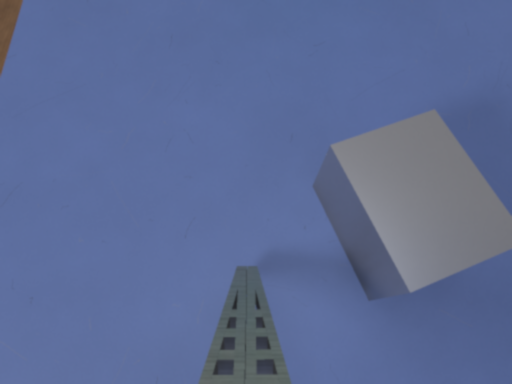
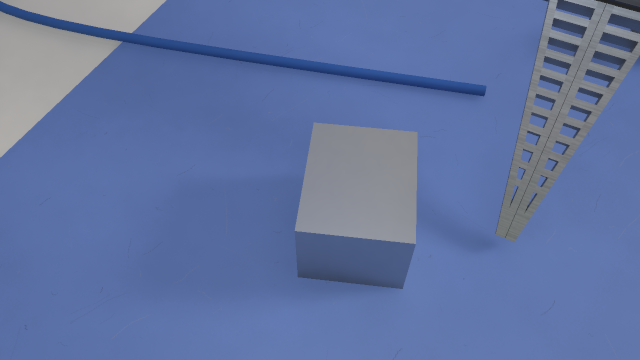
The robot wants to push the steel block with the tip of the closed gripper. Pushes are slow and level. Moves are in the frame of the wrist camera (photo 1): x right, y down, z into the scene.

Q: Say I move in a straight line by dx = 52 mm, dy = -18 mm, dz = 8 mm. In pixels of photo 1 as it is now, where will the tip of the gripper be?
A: (360, 229)

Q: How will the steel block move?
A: It slides along with almost no turn.

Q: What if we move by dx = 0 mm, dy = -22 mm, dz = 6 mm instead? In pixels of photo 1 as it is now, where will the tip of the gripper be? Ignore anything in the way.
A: (247, 221)

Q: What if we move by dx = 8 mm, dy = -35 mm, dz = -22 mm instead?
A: (268, 191)
